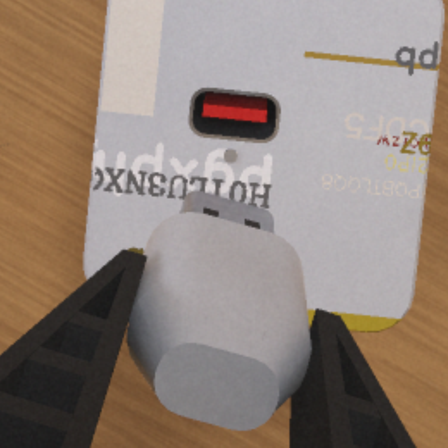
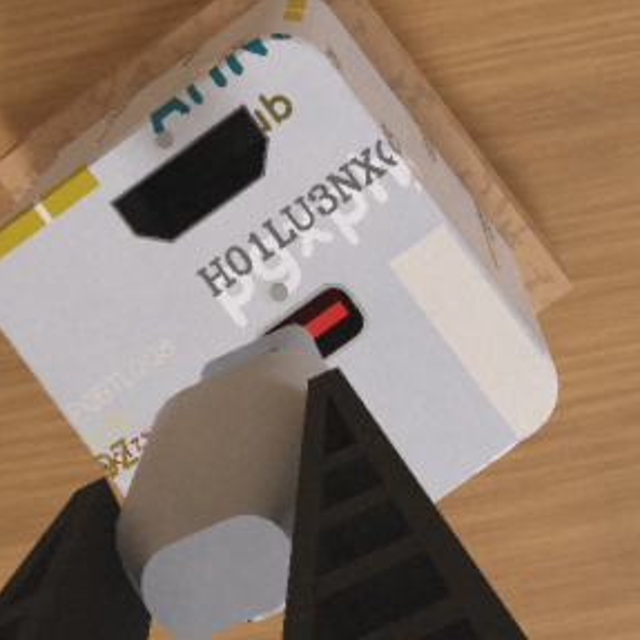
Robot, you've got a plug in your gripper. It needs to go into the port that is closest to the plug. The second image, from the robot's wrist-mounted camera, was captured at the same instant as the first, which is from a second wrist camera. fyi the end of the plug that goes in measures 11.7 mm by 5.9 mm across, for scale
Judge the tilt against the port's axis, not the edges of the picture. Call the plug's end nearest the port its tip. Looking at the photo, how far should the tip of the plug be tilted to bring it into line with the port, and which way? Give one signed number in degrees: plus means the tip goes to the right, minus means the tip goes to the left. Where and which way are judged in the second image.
-2°
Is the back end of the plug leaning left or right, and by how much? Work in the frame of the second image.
Left, 2°
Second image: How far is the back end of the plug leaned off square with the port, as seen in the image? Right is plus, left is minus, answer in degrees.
-2°
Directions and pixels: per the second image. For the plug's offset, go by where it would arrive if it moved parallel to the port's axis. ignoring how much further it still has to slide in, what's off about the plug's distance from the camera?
it's too close
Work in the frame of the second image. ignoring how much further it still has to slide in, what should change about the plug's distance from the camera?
make it farther
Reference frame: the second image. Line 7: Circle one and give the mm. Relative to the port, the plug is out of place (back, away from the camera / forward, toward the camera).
Forward, toward the camera, 5 mm
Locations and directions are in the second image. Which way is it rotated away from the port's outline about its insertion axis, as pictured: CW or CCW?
CW
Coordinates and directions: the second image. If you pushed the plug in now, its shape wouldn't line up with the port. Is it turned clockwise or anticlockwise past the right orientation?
It's turned clockwise past it.
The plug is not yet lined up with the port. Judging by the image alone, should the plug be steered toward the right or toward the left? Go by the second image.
Toward the right
